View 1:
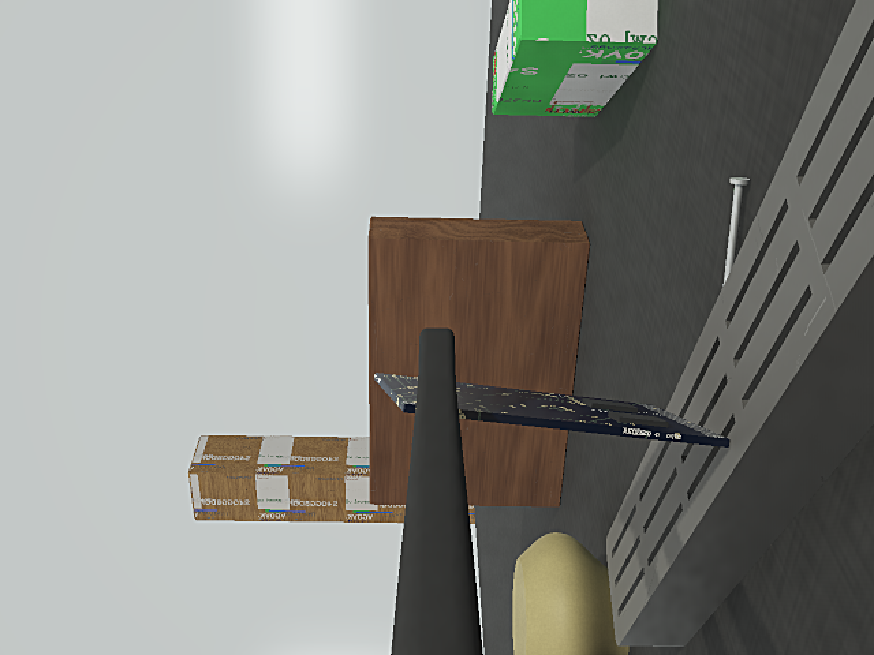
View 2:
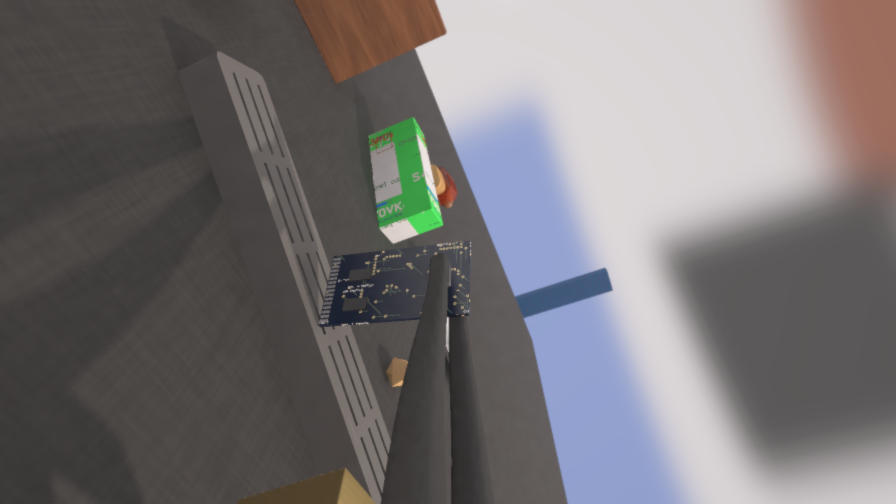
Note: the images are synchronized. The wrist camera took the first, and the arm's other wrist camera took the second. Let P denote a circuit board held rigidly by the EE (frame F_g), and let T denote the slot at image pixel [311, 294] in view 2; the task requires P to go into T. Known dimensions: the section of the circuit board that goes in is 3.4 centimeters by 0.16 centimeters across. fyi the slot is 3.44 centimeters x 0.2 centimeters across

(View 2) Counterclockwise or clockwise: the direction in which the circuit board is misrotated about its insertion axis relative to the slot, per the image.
clockwise
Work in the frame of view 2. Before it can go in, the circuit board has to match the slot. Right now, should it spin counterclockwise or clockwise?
counterclockwise
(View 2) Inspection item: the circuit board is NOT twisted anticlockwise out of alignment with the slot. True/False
True
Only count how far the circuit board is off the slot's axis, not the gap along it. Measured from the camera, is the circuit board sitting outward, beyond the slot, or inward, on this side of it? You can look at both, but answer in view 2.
Outward
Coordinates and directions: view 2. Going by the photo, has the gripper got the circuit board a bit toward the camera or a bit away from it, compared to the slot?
A bit away from the camera, 7.6 mm.
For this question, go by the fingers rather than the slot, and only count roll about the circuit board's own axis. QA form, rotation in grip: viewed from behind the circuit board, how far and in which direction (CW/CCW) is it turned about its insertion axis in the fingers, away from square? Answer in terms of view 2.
22° CCW
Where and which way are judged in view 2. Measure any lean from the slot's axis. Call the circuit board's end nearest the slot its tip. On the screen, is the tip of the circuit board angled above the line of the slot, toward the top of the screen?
Yes
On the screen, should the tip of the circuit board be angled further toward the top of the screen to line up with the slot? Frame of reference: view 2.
No
